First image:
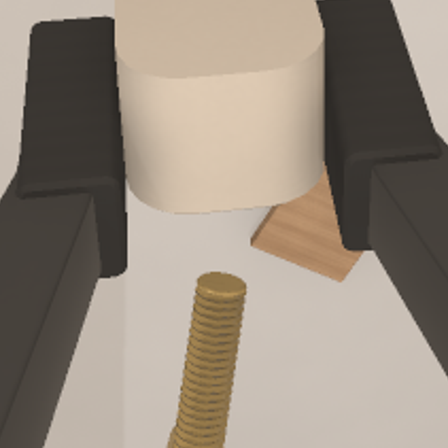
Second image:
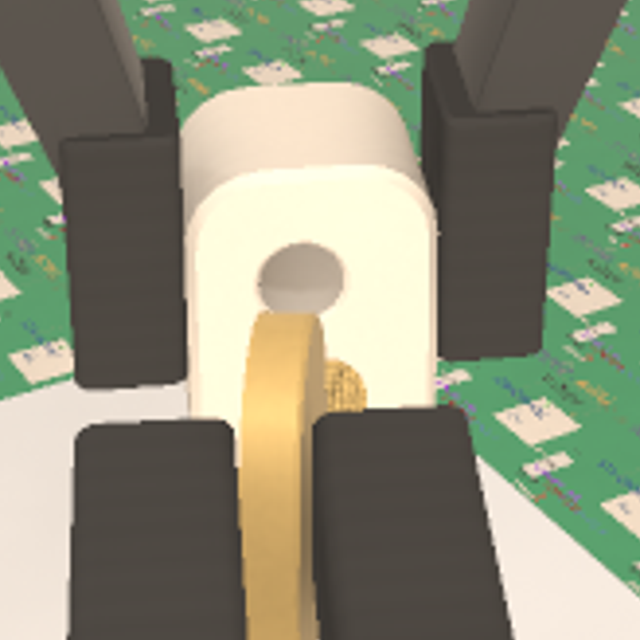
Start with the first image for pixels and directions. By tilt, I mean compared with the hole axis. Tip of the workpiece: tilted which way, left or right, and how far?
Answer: 11° to the right
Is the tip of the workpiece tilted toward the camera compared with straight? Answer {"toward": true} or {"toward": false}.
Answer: {"toward": false}
